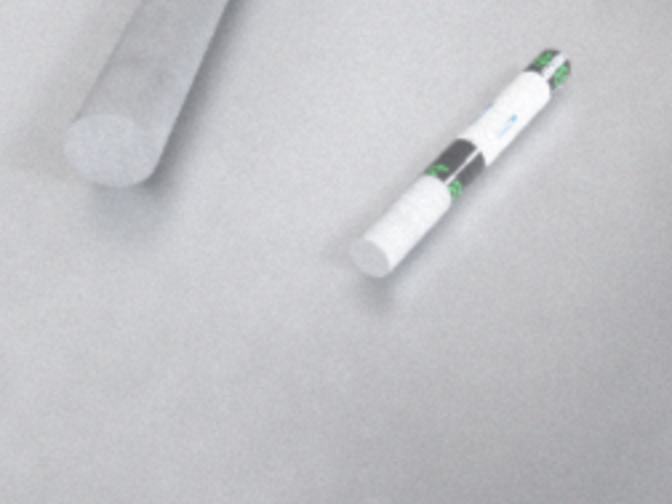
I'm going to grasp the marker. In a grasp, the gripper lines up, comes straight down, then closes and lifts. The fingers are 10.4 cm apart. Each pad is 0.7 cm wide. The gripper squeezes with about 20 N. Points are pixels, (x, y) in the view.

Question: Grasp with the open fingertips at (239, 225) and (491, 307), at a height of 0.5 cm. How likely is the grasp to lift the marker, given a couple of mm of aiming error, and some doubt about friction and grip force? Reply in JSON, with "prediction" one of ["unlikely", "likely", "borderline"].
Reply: {"prediction": "borderline"}
